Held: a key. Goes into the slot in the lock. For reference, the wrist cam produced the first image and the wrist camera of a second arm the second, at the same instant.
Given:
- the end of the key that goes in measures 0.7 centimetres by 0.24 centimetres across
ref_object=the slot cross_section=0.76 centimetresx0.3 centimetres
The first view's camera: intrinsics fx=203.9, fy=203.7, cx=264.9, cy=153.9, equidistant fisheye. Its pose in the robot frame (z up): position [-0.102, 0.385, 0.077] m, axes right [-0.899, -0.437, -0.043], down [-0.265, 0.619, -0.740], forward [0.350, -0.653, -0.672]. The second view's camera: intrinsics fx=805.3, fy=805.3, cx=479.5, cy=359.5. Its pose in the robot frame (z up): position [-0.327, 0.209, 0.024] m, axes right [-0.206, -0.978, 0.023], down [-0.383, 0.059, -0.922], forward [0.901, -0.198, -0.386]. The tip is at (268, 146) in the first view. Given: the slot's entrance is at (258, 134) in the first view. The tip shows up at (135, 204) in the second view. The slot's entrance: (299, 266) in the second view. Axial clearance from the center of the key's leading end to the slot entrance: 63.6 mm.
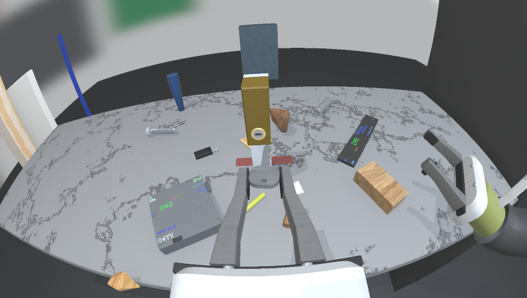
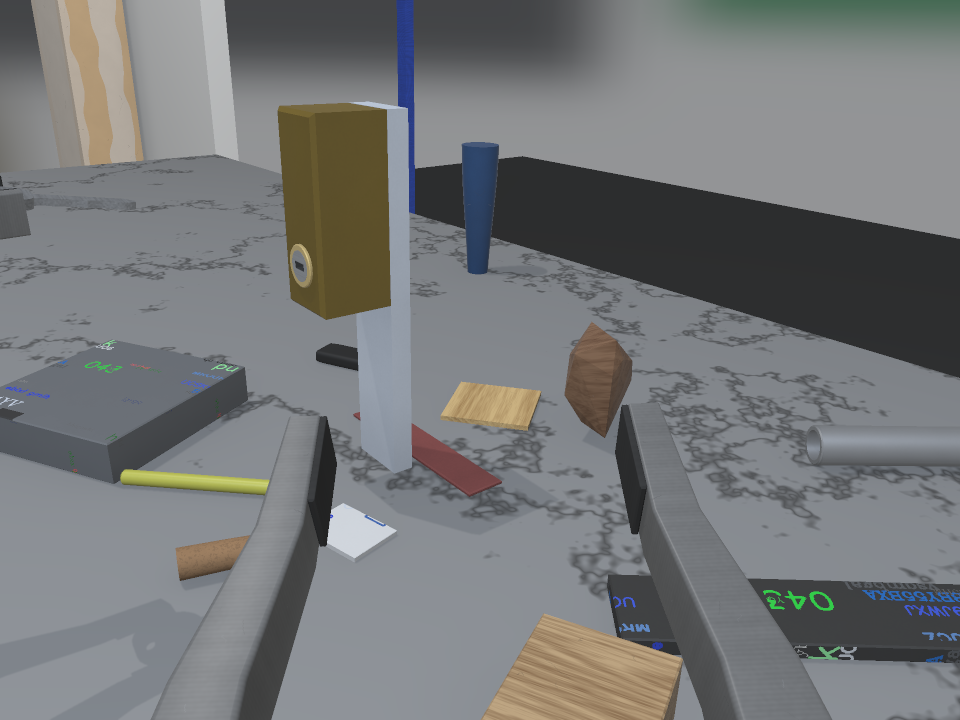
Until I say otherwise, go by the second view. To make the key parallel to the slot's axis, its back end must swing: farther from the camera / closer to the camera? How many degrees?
2.1° closer
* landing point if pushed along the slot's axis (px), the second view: (308, 186)
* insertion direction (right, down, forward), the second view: [0.79, -0.22, 0.58]
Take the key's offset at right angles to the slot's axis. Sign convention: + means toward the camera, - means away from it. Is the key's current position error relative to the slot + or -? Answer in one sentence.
The error is +.
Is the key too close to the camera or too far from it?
Too close
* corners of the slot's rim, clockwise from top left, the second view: (295, 260), (303, 264), (304, 272), (295, 267)
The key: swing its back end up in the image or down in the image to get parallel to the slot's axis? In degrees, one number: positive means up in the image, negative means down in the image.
-9.5
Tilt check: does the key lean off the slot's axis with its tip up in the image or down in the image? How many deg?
9.5° down
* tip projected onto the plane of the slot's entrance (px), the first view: (267, 109)
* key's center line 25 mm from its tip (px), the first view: (266, 163)
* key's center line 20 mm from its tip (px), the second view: (68, 201)
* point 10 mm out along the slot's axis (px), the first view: (258, 139)
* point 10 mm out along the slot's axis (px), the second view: (276, 270)
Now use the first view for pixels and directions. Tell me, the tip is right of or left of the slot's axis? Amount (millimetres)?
10 mm right
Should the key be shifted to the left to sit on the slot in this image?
Yes
